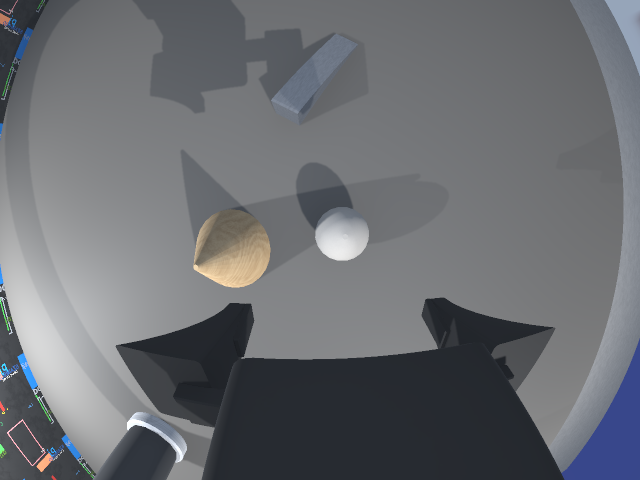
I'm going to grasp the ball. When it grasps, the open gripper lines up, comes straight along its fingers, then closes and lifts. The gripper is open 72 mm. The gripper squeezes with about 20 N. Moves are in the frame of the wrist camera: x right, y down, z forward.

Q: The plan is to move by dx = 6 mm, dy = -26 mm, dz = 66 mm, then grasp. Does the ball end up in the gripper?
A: No.

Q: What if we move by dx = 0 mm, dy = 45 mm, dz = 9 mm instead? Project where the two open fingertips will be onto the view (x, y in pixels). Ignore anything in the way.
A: (264, 390) and (406, 384)

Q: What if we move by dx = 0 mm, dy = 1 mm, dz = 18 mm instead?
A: (262, 304) and (408, 300)

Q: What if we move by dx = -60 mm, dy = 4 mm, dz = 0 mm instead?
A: (140, 308) and (282, 318)

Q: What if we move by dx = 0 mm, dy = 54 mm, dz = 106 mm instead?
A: (287, 337) and (371, 335)
